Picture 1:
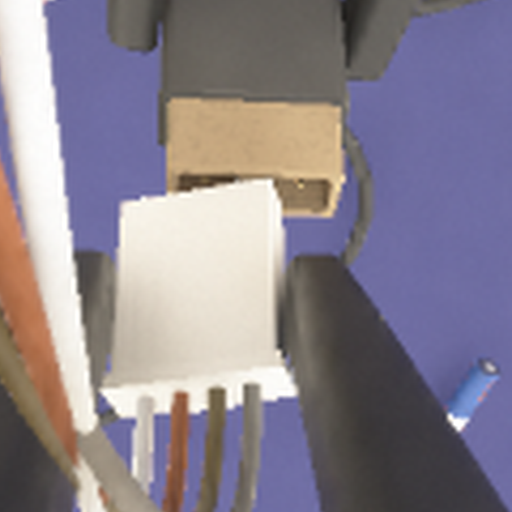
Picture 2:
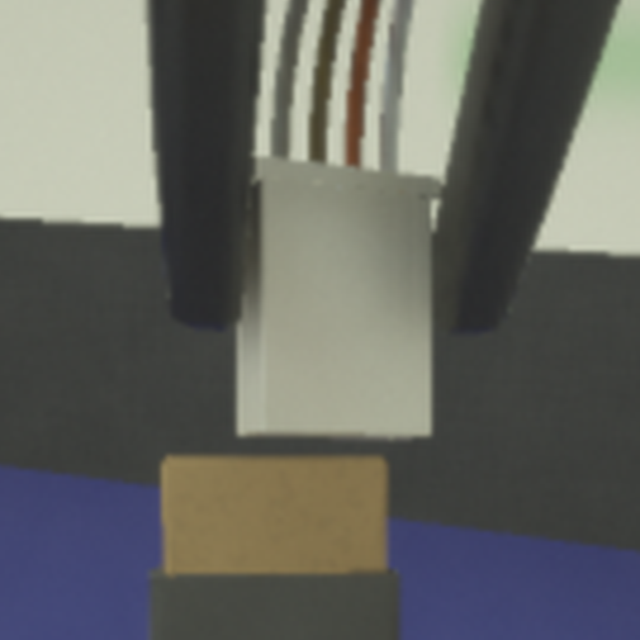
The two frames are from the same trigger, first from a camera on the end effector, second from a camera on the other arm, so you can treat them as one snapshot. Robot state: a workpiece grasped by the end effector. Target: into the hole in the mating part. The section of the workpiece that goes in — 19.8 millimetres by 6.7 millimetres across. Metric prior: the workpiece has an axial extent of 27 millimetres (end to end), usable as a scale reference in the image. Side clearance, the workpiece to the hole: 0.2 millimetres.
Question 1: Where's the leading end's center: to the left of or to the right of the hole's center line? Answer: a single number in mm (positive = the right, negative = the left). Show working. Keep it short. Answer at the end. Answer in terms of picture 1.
Leading end at (201, 204), hole at (253, 193)
Gap along the axis ≈ 2.3 mm
Pushed straight in, it lands at (201, 189)
Its miss has a component of 51.3 px to the left
Scale that way ≈ 7.7 px/mm
Offset = 51.3 / 7.7 = 6.7 mm
So: -6.7
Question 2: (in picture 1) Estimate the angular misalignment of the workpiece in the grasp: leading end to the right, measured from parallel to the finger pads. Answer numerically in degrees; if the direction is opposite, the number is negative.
0
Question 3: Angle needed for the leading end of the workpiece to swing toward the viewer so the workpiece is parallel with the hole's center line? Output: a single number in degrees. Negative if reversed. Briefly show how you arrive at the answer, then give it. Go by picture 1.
Leading end at (201, 204)
20 mm back along its center line: (199, 341)
If it were straight, that would be at (199, 341)
The difference has a component of 0.0 px away from the viewer
At about 4.24 px/mm, that's 0.0 / 4.24 = 0.0 mm
Its tail end leans asin(0.0 / 20) = 0° that way
So: 0
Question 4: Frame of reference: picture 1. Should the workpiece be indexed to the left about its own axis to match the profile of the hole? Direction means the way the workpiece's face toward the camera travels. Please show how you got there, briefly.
Across its leading end, its midline runs from (128, 216) to (276, 191)
Matched to the hole, that would run from (124, 200) to (278, 207)
So it's rolled about 20° to the left
So: No
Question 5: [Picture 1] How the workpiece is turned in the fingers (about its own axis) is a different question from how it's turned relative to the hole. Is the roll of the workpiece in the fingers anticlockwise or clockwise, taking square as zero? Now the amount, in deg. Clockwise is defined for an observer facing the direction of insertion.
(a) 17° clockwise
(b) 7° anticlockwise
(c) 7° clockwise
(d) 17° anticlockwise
d
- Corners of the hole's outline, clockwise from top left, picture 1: (176, 173), (334, 180), (326, 212), (174, 206)
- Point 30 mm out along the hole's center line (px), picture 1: (257, 404)
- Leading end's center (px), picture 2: (335, 436)
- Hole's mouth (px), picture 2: (271, 458)
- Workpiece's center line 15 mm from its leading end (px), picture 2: (335, 290)
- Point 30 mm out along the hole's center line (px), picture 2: (269, 162)
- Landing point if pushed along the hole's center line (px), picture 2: (335, 458)
